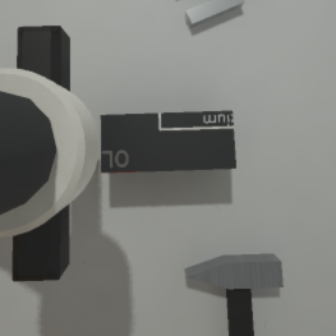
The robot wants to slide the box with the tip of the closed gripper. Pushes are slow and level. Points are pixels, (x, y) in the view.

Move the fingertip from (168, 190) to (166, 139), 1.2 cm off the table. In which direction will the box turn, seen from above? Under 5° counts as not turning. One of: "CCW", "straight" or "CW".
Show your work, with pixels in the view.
In the view, it goes mostly up.
The center of mass is at (166, 141).
The push's line passes through the center of mass.
Pushing up, through the center of mass, slides it with almost no turn.
Answer: straight
